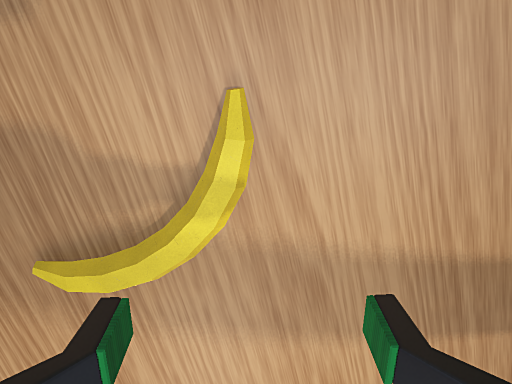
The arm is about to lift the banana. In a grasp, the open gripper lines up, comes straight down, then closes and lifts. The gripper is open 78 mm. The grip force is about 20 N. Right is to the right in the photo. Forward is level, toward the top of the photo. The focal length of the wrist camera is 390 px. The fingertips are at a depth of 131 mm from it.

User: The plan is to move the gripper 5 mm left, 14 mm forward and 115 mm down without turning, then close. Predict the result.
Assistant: It's held firmly, and lifts cleanly.

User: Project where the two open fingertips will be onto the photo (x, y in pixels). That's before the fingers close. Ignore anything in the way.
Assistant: (174, 170) and (305, 169)

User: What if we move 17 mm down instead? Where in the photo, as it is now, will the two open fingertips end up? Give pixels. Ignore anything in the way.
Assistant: (144, 285) and (351, 283)

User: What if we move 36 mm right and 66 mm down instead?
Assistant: (241, 227) and (398, 225)

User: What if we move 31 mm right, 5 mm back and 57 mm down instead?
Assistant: (230, 244) and (393, 243)

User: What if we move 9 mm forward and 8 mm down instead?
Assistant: (135, 279) and (360, 276)

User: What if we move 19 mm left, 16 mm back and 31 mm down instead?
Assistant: (110, 299) and (295, 297)

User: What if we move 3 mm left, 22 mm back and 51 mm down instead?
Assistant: (160, 283) and (324, 282)

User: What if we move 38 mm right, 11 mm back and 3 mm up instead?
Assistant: (245, 347) and (473, 344)

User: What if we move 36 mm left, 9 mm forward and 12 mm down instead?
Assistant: (35, 273) and (257, 270)
